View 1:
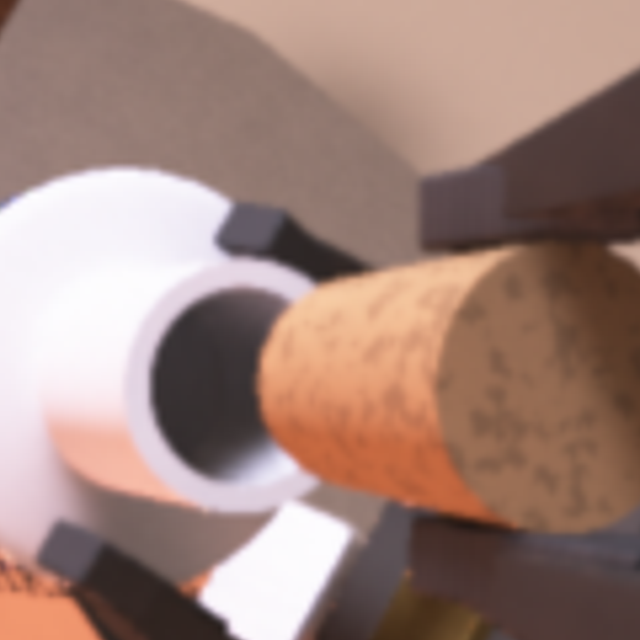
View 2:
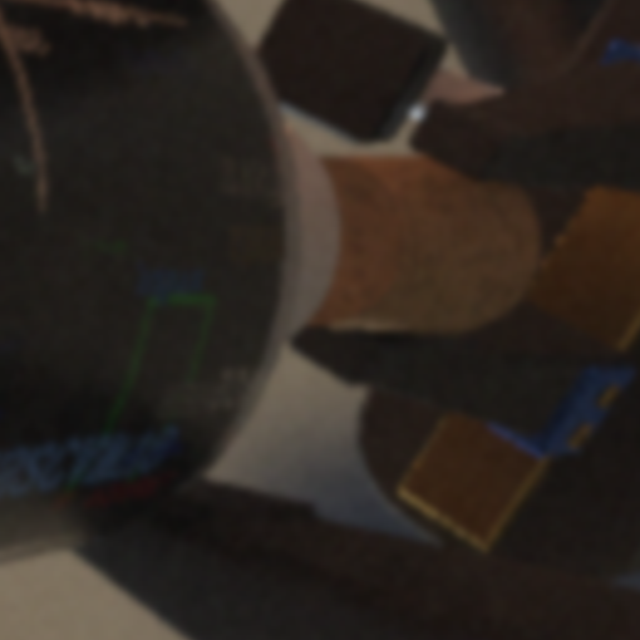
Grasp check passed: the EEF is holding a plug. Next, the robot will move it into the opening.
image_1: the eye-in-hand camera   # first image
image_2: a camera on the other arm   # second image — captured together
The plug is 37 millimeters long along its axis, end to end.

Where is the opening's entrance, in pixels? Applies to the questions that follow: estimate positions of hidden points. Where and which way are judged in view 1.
[243, 386]
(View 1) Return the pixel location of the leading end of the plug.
[354, 383]
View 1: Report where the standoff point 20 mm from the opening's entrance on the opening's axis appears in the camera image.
[313, 388]
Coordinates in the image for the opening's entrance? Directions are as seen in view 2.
[202, 233]
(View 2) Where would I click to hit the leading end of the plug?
[315, 239]
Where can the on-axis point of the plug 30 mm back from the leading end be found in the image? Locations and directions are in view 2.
[419, 243]
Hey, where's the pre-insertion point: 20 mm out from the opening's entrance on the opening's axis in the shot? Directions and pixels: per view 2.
[282, 233]
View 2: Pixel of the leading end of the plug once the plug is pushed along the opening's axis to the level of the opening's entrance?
[203, 239]
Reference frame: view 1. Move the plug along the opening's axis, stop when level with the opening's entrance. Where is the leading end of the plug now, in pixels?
[246, 381]
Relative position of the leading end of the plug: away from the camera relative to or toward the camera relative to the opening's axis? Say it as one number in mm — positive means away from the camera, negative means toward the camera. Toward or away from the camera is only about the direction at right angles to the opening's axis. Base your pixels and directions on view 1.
0
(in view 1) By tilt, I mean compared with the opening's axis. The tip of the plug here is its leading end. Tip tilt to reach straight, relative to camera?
2° away from the camera.
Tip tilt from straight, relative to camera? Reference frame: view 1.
2° toward the camera.
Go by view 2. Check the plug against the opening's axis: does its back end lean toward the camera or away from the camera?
Toward
